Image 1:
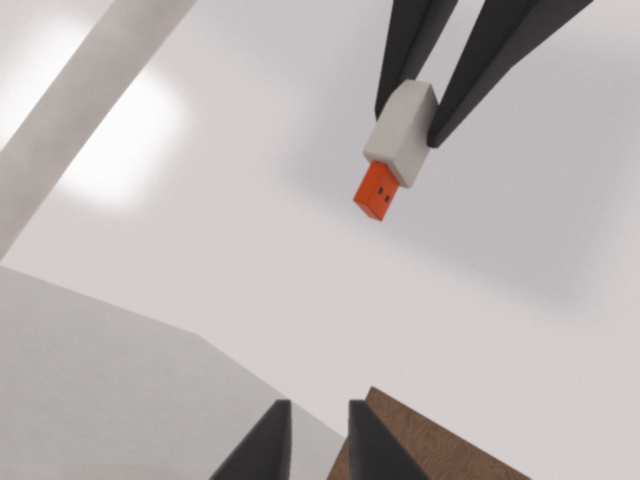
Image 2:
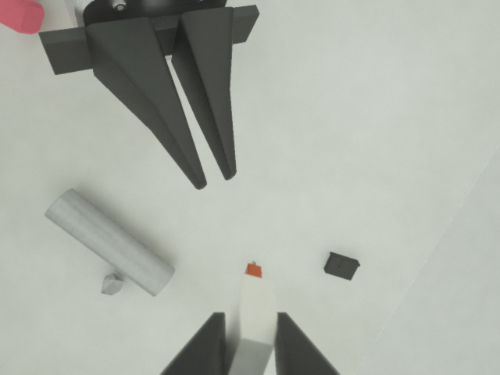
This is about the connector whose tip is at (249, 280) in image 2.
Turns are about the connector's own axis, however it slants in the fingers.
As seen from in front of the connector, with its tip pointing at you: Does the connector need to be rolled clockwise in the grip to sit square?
Yes
